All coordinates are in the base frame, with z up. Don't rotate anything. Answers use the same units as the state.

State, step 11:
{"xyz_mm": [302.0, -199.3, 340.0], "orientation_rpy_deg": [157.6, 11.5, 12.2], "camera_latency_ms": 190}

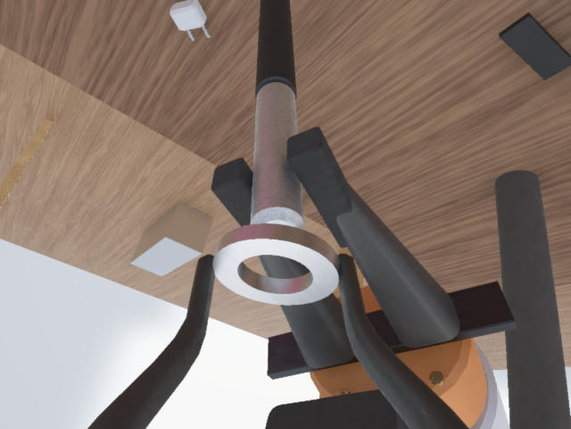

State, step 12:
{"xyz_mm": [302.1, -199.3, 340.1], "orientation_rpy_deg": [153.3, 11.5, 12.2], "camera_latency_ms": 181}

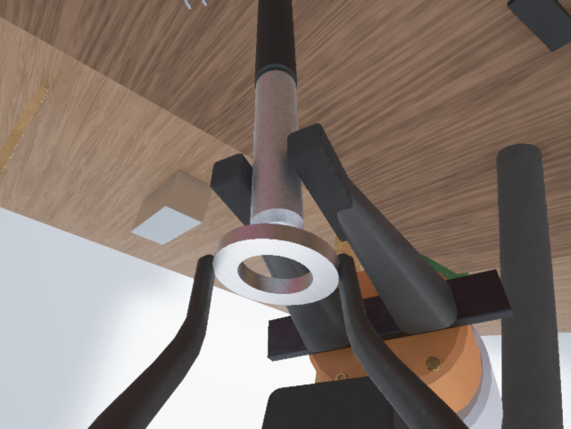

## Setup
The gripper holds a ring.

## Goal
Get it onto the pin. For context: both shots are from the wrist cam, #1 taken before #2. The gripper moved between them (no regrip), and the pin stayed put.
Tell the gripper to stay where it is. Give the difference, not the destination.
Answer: [0.0, 0.0, 0.0]

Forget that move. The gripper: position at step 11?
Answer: [302.0, -199.3, 340.0]
